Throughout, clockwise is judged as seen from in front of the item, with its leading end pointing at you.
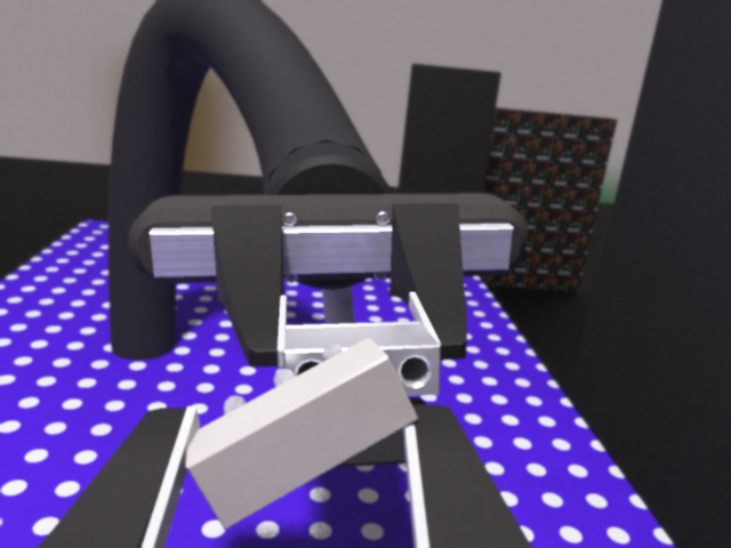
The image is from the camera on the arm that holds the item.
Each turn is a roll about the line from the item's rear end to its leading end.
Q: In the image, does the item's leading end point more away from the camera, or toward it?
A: Away
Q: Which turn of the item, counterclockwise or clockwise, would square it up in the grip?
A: Counterclockwise
